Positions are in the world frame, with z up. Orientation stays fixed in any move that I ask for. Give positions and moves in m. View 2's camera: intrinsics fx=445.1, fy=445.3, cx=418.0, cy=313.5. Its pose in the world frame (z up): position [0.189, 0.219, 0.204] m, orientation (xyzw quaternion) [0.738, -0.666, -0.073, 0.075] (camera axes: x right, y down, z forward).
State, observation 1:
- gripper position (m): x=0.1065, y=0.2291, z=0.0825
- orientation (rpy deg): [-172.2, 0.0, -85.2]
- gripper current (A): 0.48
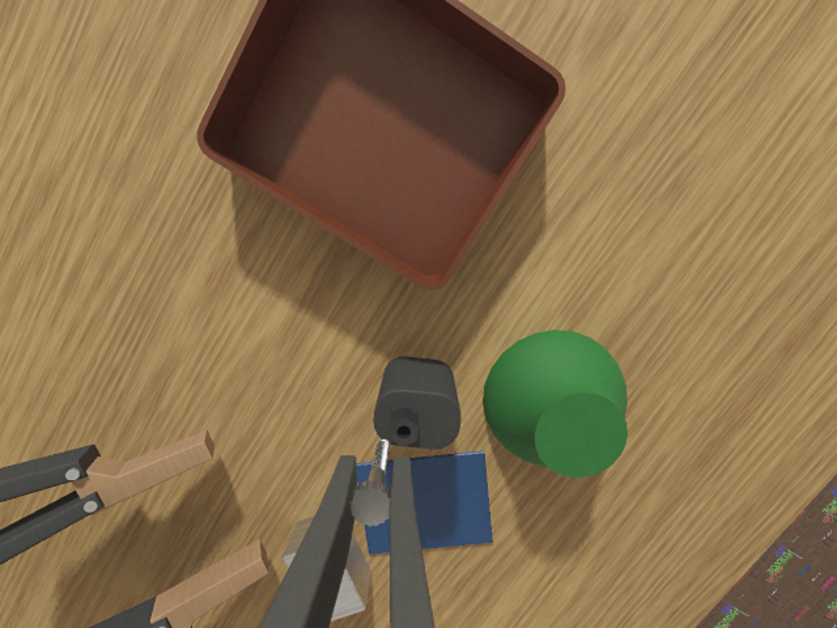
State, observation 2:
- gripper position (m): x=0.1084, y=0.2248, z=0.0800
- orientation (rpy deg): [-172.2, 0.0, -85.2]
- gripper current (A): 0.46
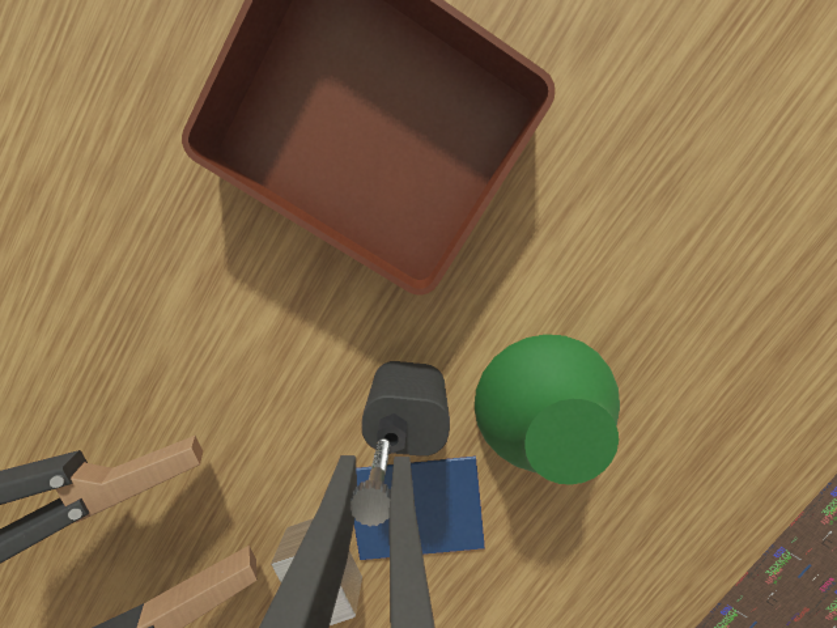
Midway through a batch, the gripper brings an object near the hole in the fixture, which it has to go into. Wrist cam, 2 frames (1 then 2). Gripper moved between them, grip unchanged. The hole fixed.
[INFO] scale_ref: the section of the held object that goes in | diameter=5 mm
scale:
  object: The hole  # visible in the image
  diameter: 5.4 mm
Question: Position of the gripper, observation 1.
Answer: x=0.1065, y=0.2291, z=0.0825
